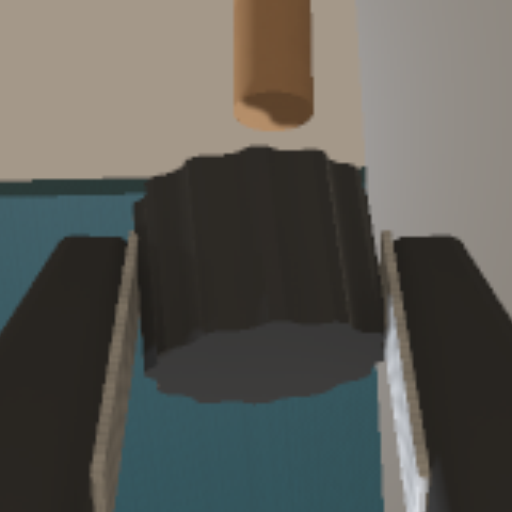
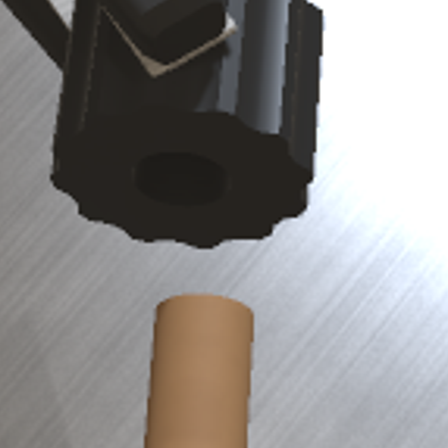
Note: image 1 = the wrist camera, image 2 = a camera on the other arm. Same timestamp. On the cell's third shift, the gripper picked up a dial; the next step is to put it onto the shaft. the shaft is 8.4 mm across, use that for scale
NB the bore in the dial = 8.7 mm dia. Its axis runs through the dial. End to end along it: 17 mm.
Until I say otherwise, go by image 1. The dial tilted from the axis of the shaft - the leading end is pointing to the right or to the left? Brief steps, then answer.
Leading end at [250, 200]
10 mm back along its center line: [260, 293]
If it were straight, that would be at [249, 294]
The difference has a component of 11.0 px to the right
At about 10.63 px/mm, that's 11.0 / 10.63 = 1.0 mm
Its rear end leans asin(1.0 / 10) = 6° that way, so its leading end points to the left
Answer: left
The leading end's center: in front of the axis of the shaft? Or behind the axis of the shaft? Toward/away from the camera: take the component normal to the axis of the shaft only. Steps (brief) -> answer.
Image 1: leading end at [250, 200], shaft at [273, 111]
Image 2: leading end at [180, 179], shaft at [204, 314]
Let g be the gap along the axis, d the offset away from image 1's camera, and s the offset to the right in image 1
s ≈ -2.3 mm
In image 1 it looks 8.8 mm out along the axis: 0.87 g + 0.5 d = 8.8
In image 2 it looks -2.9 mm across the axis (right is positive): 0.99 d + 0.15 s = -2.9
Solving: g = 11.6 mm, d = -2.6 mm
Answer: in front
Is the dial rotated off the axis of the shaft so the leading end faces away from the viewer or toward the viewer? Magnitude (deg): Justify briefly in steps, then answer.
If it were straight, the dial would be seen about 64° from end-on
It's seen about 64° from end-on
Its rear end leans 64 - 64 = 0°
Answer: 0°
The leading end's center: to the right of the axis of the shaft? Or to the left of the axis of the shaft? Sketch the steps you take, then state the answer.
Leading end at [250, 200], shaft at [273, 111]
Gap along the axis ≈ 11.6 mm
Pushed straight on, it lands at [250, 99]
Its miss has a component of 22.7 px to the left
Scale that way ≈ 9.74 px/mm
Offset = 22.7 / 9.74 = 2.3 mm
Answer: left
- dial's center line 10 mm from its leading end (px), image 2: [190, 85]
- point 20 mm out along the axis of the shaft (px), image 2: [219, 107]
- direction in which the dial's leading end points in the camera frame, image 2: [-0.09, 0.80, -0.59]
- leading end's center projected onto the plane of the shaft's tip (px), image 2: [171, 302]
